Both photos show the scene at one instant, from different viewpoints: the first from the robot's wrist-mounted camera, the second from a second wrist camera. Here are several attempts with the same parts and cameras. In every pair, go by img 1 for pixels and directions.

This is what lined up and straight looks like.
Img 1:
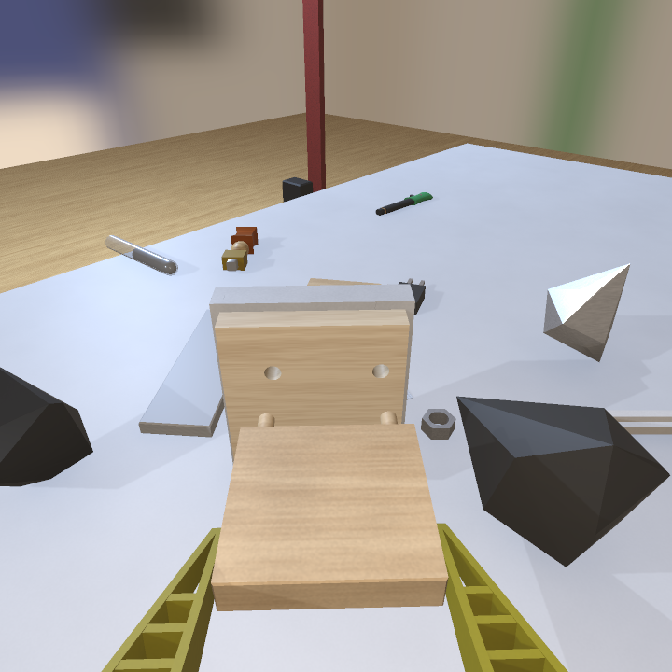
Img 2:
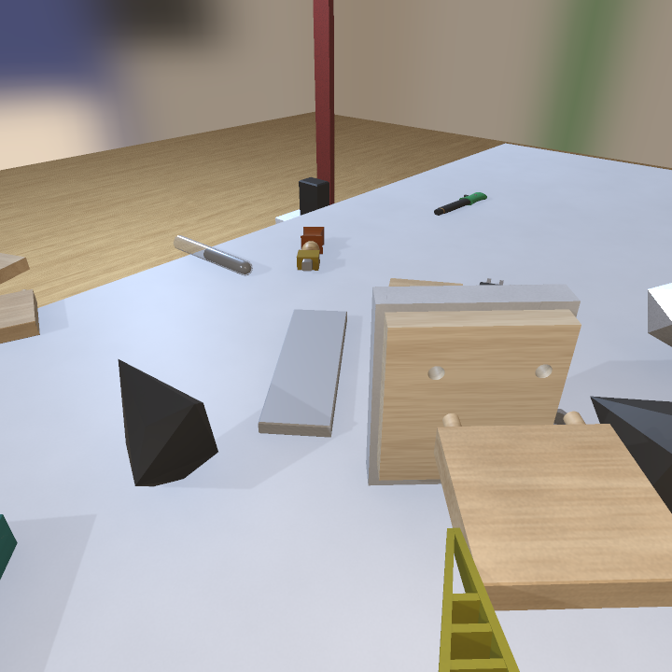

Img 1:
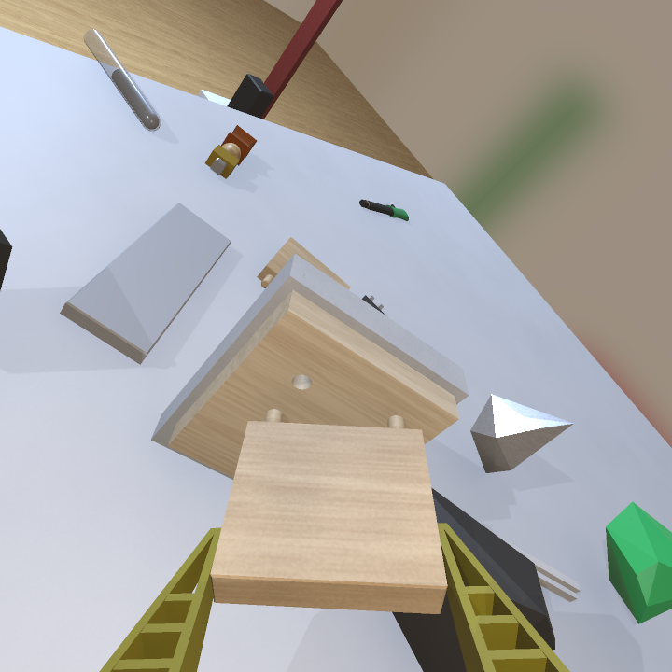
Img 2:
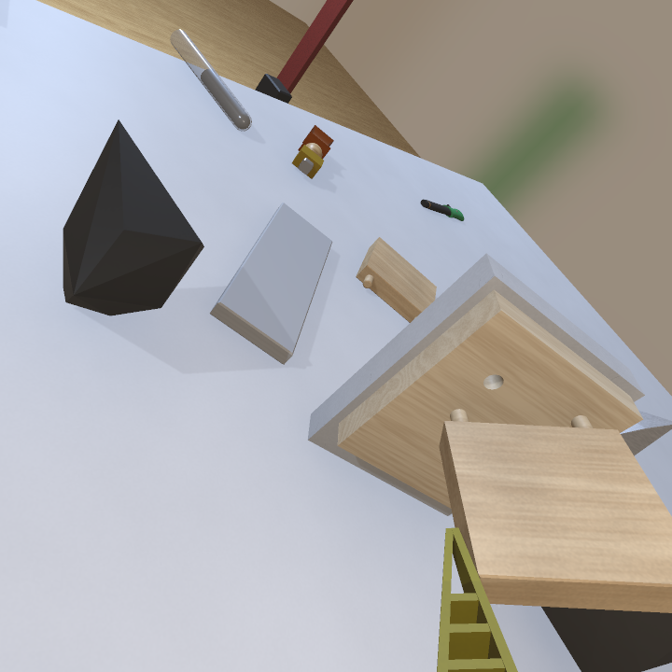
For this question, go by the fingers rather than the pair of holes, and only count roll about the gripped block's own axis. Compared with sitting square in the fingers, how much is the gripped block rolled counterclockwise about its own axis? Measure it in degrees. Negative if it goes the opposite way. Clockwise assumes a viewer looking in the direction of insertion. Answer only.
-3

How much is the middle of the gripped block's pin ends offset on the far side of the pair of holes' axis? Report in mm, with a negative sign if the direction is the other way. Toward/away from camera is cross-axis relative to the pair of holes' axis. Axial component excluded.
+2.0
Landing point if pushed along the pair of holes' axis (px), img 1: (335, 415)
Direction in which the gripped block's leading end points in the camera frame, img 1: [0.03, -0.53, 0.85]

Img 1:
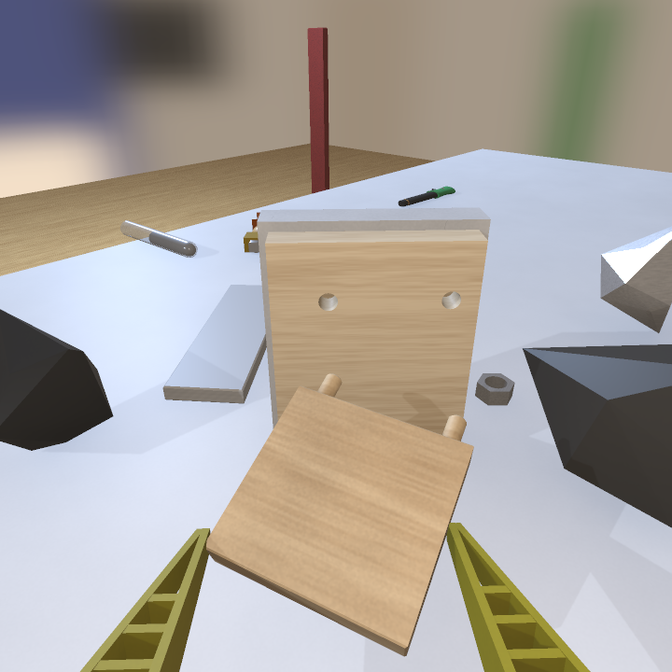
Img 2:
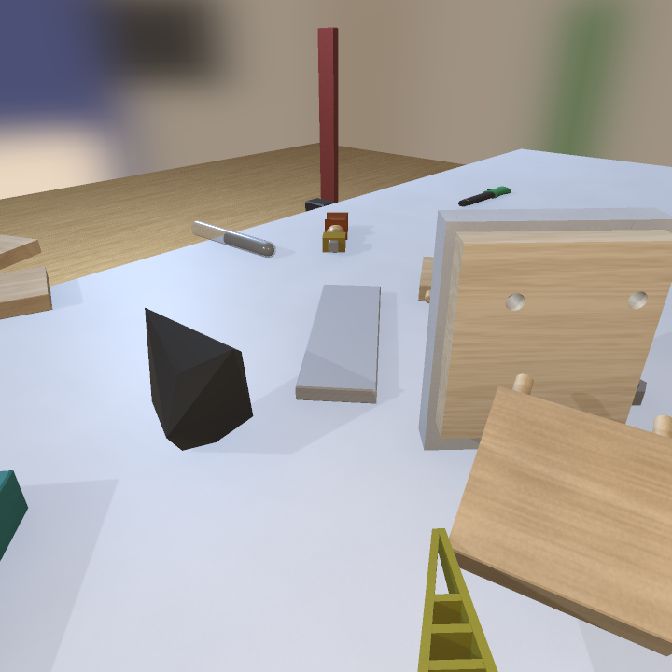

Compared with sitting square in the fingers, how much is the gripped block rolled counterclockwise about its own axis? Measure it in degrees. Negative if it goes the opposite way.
+6

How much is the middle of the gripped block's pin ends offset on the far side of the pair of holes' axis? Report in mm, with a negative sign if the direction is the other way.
+17.9
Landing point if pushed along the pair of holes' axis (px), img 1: (386, 358)
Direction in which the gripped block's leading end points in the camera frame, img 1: [0.42, -0.72, 0.56]

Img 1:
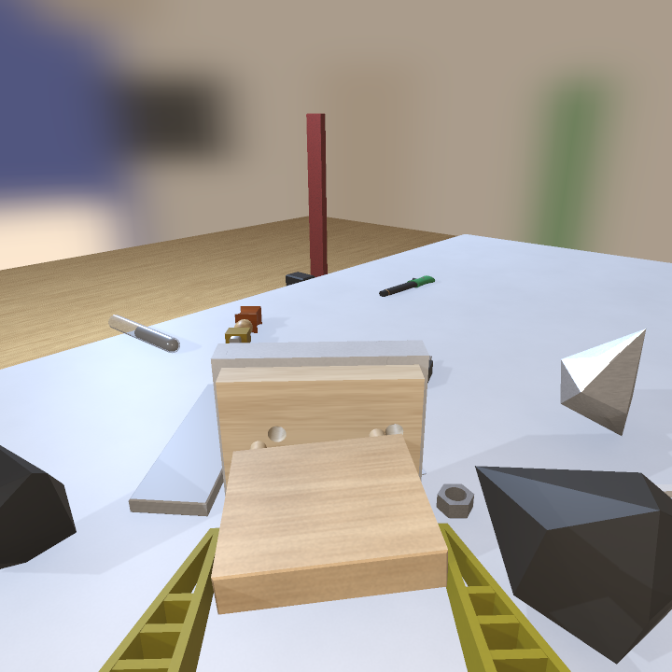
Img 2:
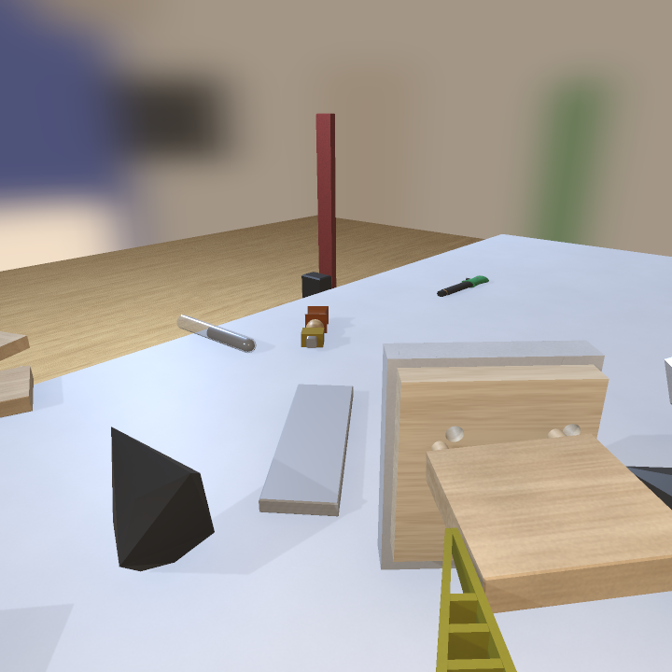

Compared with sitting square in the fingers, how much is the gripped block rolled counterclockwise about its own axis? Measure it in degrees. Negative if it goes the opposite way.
+3

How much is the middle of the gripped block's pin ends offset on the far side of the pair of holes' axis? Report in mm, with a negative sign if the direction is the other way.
+1.4
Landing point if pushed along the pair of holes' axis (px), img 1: (318, 437)
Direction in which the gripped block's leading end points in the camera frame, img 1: [-0.09, -0.34, 0.94]
